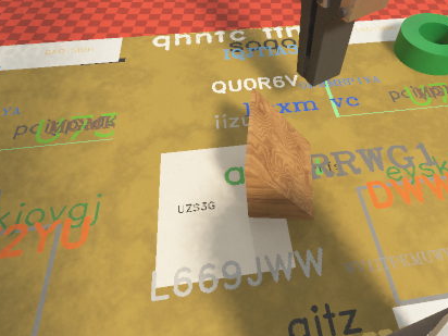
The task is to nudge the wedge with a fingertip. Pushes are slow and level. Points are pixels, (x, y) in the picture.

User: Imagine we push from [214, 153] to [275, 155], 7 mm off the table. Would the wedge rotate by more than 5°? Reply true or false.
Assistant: true
